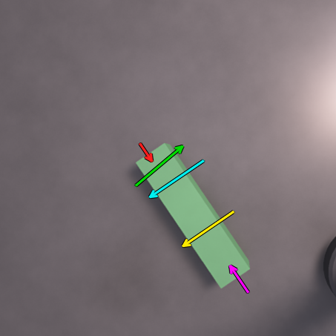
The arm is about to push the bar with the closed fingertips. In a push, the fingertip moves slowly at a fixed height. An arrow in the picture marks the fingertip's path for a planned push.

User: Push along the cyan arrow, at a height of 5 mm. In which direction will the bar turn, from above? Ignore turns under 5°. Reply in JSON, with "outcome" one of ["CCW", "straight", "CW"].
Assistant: {"outcome": "CCW"}
